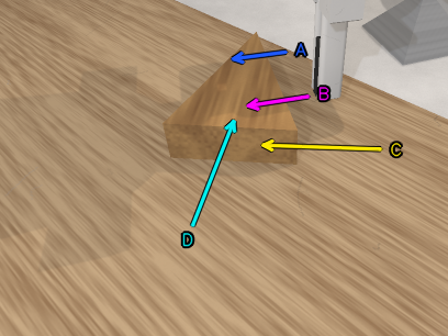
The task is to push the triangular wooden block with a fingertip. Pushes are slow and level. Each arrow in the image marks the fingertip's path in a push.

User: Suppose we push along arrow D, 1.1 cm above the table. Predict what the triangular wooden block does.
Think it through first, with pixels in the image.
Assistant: The push goes from (192, 225) to (233, 121).
In the image, it goes mostly up.
The center of mass is at (242, 105).
The push's line passes through the center of mass.
Pushing up, through the center of mass, slides it with almost no turn.
Answer: It slides along with almost no turn.
